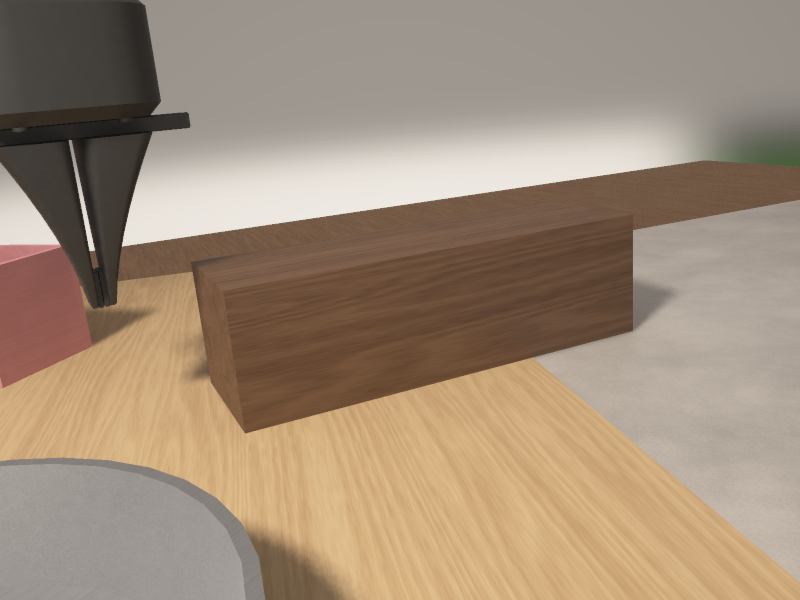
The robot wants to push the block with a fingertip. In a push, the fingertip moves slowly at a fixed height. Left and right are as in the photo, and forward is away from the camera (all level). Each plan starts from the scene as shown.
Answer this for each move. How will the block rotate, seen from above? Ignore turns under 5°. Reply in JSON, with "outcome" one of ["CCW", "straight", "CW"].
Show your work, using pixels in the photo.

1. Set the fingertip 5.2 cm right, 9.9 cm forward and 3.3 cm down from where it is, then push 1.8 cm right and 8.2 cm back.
Center of mass: (422, 298)
Path: (282, 304) to (294, 354)
Looking along the push, its line passes 6.2 cm right of the center of mass.
Pushing on the right turns it counterclockwise.
Answer: {"outcome": "CCW"}

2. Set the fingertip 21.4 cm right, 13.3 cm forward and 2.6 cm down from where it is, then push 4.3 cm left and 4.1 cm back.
Center of mass: (422, 298)
Path: (572, 253) to (507, 277)
The line of the push goes through the center of mass.
That leaves almost no lever to turn it.
Answer: {"outcome": "straight"}

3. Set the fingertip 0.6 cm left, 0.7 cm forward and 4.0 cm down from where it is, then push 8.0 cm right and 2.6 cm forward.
Center of mass: (422, 298)
Path: (112, 392) to (309, 355)
The line of the push goes through the center of mass.
That leaves almost no lever to turn it.
Answer: {"outcome": "straight"}

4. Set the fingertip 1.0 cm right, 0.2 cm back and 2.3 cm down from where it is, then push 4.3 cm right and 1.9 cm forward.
Center of mass: (422, 298)
Path: (137, 358) to (253, 334)
The line of the push goes through the center of mass.
That leaves almost no lever to turn it.
Answer: {"outcome": "straight"}
